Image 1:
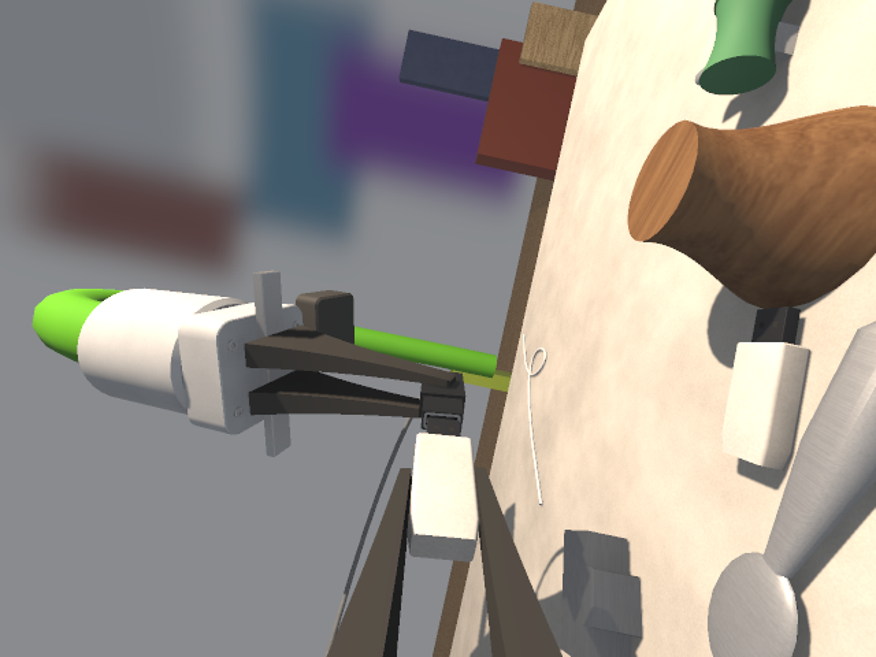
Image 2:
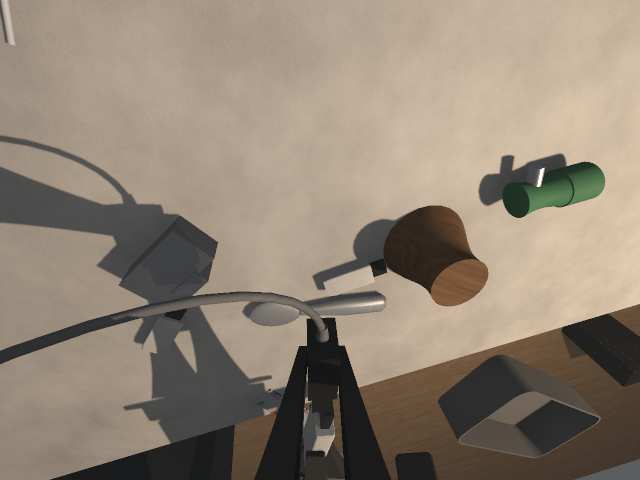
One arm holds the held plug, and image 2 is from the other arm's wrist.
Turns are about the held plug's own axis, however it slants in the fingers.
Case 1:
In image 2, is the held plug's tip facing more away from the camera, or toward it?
Toward

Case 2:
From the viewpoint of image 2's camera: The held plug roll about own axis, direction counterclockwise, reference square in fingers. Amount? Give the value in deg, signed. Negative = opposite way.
7
